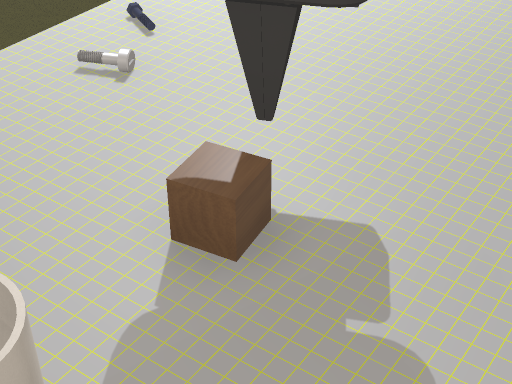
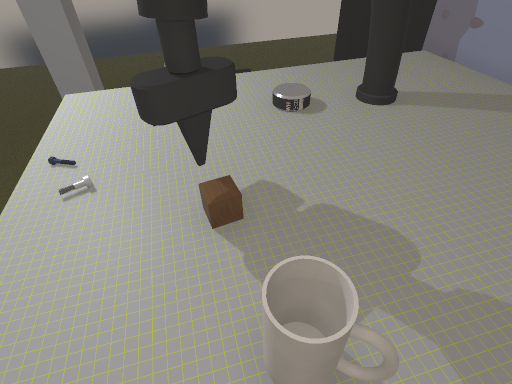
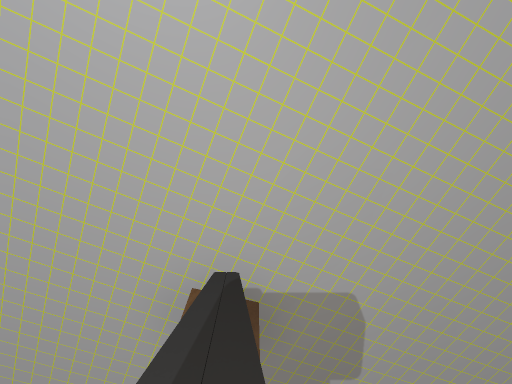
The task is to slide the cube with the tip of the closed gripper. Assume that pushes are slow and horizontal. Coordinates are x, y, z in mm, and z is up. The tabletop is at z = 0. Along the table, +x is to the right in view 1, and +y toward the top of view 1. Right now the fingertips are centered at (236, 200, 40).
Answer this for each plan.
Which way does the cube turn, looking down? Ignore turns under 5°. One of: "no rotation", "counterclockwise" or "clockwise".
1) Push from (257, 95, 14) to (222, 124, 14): no rotation
